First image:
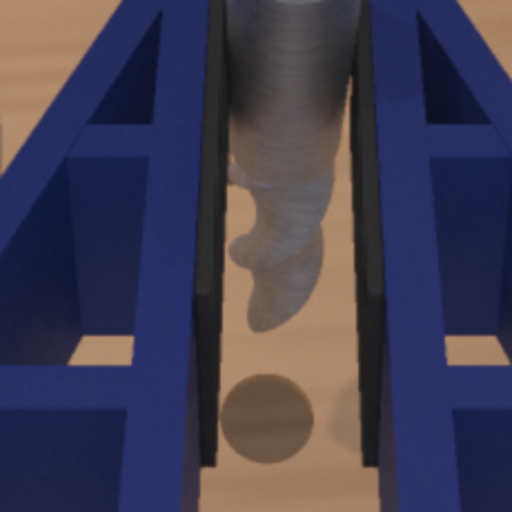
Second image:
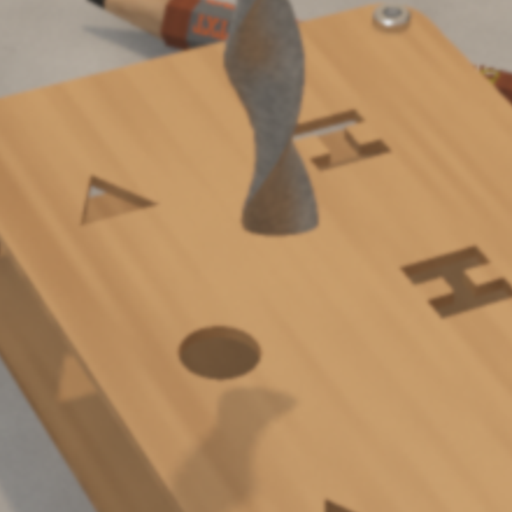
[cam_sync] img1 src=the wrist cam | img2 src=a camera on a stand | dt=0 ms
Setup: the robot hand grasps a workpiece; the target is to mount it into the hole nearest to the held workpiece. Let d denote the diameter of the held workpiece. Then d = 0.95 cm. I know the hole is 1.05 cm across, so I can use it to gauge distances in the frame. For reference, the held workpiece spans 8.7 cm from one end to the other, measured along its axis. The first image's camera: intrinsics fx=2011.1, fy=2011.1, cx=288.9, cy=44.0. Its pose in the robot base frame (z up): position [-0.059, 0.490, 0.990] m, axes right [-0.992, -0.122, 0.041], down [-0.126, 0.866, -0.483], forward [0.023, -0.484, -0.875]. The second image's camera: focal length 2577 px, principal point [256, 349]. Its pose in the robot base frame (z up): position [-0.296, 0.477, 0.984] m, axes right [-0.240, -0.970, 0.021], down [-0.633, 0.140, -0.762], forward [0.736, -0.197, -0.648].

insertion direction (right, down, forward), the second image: [-0.02, 0.76, 0.65]
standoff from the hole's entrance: 1.83 cm
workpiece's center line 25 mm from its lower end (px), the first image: [278, 220]
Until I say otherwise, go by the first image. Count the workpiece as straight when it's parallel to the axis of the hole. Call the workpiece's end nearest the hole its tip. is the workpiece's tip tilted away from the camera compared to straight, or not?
yes
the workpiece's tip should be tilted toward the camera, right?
yes
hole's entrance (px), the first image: [267, 418]
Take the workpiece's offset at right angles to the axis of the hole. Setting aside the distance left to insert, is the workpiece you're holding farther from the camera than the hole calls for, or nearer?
Farther
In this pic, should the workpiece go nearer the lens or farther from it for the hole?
Nearer
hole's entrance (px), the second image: [219, 352]
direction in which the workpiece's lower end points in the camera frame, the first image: [-0.03, 0.39, 0.92]
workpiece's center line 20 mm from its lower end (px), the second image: [267, 92]
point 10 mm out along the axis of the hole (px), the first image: [269, 388]
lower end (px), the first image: [273, 292]
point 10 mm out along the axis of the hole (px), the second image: [220, 290]
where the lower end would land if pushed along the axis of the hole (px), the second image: [276, 339]
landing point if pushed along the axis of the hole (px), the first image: [267, 353]
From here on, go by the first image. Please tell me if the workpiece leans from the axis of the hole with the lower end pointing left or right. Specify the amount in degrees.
0°
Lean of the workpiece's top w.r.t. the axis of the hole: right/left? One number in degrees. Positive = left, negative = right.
0
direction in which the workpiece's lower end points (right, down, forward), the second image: [0.08, 0.74, 0.66]
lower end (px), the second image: [280, 225]
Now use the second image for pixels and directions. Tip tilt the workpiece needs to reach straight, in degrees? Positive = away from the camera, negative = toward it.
-2°
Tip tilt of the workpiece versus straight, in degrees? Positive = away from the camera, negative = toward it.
+2°
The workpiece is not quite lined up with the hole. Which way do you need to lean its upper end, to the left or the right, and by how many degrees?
To the right, 6°
